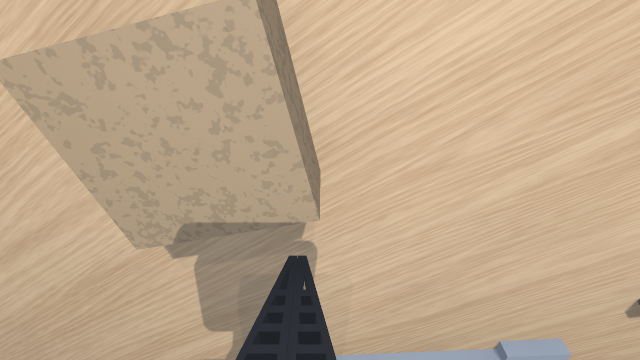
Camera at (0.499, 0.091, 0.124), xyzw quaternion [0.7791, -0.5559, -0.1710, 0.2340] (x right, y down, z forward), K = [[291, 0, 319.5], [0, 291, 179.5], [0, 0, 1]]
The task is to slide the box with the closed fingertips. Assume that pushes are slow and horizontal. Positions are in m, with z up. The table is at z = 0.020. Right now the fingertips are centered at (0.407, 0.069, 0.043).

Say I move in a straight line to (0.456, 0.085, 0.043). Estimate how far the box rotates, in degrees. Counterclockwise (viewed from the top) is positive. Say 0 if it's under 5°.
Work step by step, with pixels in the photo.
The push goes from (298, 261) to (292, 152).
In the photo, it goes mostly up.
The center of mass is at (199, 131). Projected to the push's height, it's at (190, 142).
The push's line passes right of the center of mass.
Pushing up, right of the center of mass, turns it counterclockwise.
Answer: 27
